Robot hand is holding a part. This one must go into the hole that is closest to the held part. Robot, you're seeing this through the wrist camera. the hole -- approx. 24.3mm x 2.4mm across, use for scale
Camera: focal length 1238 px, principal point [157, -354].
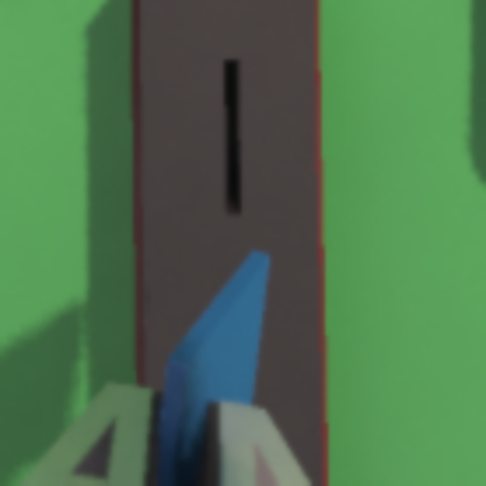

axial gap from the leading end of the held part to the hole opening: 43.0 mm
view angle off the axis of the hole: 19.4°
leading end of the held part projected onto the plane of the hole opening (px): [238, 207]
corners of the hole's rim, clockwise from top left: [223, 59], [239, 59], [241, 214], [226, 214]
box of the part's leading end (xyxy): [230, 249, 270, 453]
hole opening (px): [232, 137]
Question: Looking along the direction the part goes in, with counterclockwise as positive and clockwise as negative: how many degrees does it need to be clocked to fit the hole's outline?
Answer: 7.9°
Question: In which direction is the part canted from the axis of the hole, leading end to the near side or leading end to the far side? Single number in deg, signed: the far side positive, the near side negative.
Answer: +5.9
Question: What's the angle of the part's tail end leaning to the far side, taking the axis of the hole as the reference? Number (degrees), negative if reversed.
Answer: -5.9
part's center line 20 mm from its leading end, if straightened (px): [258, 448]
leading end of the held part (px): [250, 350]
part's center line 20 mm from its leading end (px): [199, 427]
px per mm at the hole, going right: 6.3
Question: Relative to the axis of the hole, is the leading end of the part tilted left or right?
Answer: right
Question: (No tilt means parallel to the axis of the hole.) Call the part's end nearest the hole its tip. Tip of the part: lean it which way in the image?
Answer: Left
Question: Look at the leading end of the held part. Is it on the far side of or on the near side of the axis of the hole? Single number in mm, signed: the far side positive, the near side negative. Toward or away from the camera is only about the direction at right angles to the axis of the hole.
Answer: +11.1
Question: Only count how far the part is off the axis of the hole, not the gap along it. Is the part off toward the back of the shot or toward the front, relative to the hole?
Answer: Toward the back
